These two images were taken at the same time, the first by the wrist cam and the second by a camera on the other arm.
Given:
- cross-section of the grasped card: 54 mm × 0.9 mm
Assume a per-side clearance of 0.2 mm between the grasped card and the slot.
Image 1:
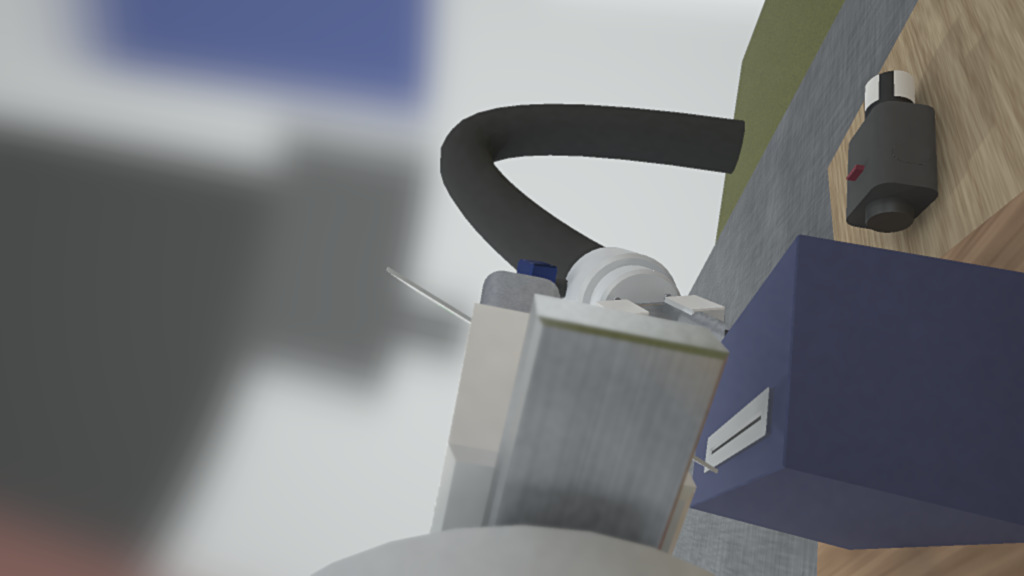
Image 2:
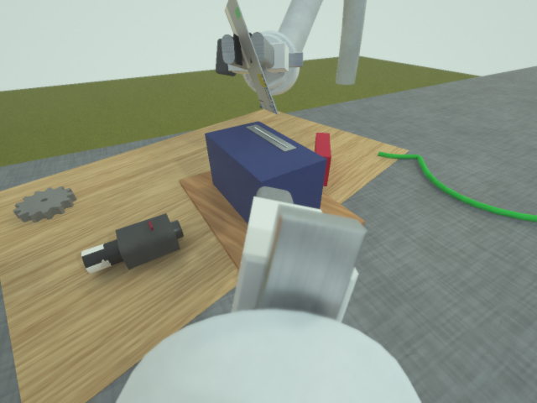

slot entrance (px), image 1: (731, 436)
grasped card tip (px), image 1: (678, 449)
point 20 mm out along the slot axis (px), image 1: (662, 420)
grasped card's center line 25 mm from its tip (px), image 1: (598, 400)
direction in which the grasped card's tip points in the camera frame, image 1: [0.85, 0.52, -0.02]
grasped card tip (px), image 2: (269, 111)
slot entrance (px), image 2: (269, 136)
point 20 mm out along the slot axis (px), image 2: (268, 113)
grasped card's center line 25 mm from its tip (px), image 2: (259, 83)
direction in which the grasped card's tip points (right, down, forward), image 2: [0.37, 0.80, 0.48]
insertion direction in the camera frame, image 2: [0.01, 0.80, 0.60]
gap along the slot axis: 16.5 mm
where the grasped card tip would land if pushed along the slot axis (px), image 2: (270, 128)
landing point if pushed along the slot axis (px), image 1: (742, 465)
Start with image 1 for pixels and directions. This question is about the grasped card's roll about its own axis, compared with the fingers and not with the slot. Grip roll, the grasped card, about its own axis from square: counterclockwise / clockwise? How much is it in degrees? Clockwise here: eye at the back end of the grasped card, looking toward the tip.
24 degrees counterclockwise
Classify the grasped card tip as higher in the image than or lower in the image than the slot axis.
lower
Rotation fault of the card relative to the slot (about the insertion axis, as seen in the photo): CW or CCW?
CW
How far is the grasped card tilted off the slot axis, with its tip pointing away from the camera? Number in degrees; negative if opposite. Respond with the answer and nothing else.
13
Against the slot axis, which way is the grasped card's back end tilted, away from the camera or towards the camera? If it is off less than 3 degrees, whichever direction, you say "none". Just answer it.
towards
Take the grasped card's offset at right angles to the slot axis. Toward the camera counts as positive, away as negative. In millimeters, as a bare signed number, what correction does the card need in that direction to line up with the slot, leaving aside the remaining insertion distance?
-16.8
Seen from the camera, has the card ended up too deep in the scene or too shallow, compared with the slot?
Too shallow
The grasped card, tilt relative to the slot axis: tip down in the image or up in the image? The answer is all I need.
down
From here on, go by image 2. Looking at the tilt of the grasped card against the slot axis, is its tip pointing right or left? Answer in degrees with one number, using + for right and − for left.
21
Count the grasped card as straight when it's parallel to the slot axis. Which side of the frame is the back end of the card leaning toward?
Left
